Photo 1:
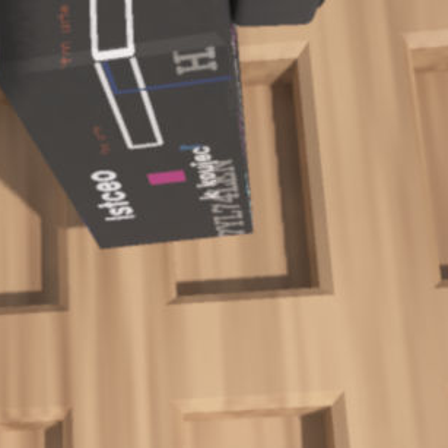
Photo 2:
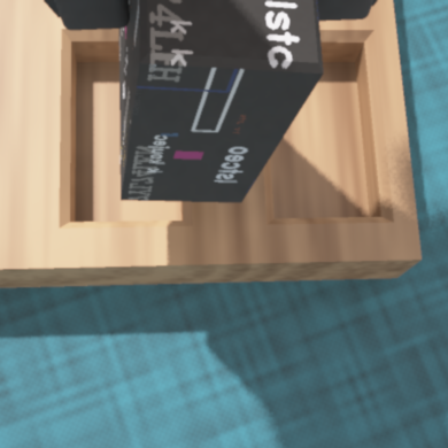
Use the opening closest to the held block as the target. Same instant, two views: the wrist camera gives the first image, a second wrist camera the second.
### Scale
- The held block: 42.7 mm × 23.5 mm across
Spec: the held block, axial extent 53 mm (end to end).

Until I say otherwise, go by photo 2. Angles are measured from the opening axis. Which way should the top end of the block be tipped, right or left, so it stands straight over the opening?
It should be tipped left.
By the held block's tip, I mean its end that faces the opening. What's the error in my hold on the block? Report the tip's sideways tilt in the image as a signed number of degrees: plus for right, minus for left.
-6.3°
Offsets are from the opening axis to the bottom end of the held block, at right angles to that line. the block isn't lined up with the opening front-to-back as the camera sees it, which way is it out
forward, toward the camera
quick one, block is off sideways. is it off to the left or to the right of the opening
to the right
